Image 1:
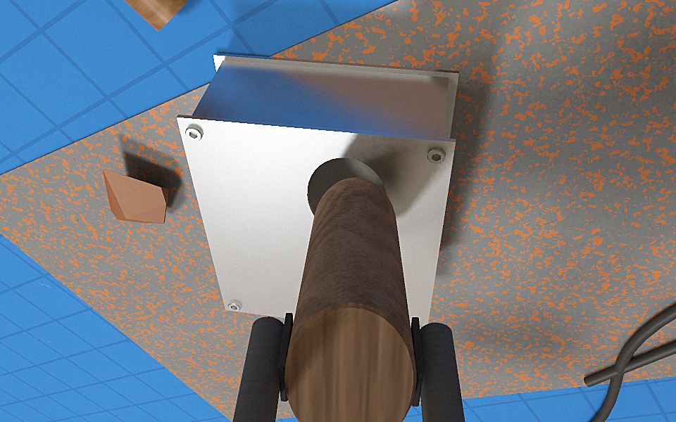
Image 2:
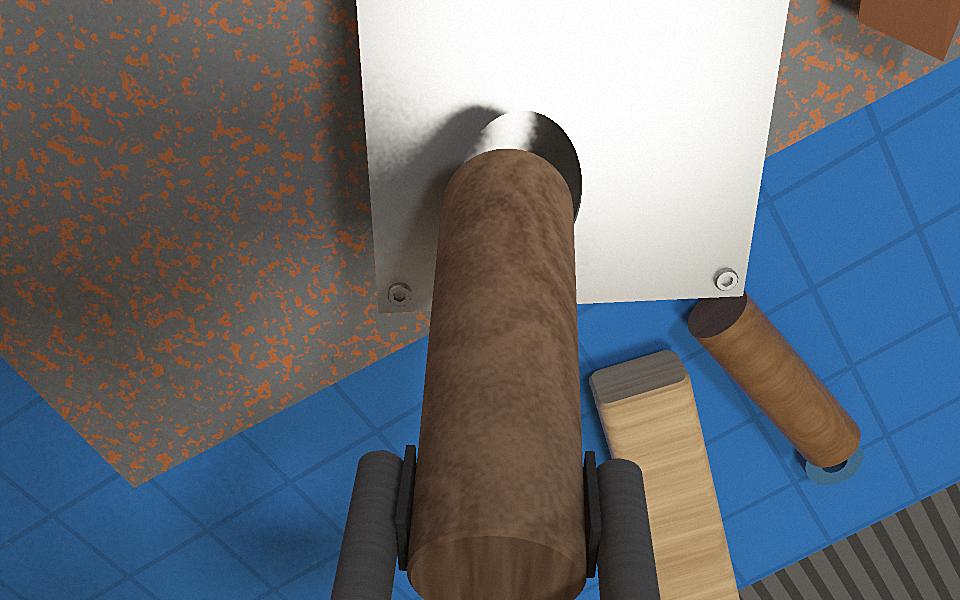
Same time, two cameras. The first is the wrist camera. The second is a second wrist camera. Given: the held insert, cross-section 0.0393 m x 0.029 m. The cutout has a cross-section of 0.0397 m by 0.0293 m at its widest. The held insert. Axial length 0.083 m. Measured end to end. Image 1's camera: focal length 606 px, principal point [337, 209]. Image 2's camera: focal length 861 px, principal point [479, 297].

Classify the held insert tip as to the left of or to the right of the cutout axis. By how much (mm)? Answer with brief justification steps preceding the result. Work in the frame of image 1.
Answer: Tip at [354, 230], cutout at [346, 199]
Gap along the axis ≈ 13.9 mm
Pushed straight in, it lands at [360, 202]
Its miss has a component of 13.7 px to the right
Scale that way ≈ 2.77 px/mm
Offset = 13.7 / 2.77 = 4.9 mm
Answer: 4.9 mm right
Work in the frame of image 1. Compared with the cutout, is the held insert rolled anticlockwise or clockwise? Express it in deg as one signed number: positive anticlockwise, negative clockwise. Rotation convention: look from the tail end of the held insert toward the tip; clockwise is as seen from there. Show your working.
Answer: Across its tip, its midline runs from [315, 229] to [394, 231]
Matched to the cutout, that would run from [315, 229] to [394, 232]
So it's rolled about 0°
Answer: 0
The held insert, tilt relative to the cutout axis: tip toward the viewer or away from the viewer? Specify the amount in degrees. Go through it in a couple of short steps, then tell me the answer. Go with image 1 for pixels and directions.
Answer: If it were straight, the held insert would be seen about 48° from end-on
It's seen about 24° from end-on
Its tail end leans 48 - 24 = 24° toward the viewer, so its tip points away from the viewer
Answer: 24 deg away
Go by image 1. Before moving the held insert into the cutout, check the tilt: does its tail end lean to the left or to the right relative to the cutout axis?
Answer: right
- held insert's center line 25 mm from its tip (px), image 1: [353, 263]
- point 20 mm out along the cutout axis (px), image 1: [337, 240]
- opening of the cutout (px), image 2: [520, 193]
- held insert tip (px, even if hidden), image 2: [507, 213]
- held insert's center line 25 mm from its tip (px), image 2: [504, 302]
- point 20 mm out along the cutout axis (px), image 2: [532, 227]
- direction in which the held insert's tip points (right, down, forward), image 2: [0.04, -0.78, 0.62]
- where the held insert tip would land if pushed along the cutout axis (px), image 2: [500, 190]
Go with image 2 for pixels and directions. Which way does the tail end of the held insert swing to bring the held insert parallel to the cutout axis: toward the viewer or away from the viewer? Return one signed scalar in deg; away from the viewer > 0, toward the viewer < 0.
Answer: -20
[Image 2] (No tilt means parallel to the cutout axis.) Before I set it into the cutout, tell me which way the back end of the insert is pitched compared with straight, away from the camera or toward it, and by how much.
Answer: Away from the camera by 20°
